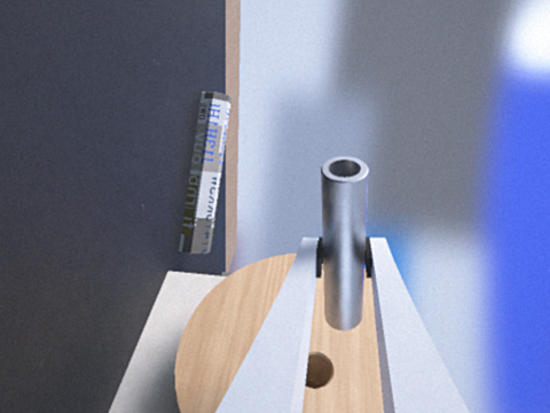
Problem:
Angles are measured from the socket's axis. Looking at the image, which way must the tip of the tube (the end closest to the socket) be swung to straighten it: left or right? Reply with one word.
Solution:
left
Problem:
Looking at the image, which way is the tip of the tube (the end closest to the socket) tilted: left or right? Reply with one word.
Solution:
right
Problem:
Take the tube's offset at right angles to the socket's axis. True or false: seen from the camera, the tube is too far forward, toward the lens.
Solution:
False
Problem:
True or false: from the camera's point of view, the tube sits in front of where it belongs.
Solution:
False
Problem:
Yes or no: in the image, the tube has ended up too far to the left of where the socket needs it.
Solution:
No
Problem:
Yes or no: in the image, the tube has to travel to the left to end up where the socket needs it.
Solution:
Yes
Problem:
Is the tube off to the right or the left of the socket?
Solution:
It's off to the right.
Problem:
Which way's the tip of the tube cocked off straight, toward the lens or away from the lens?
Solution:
Toward
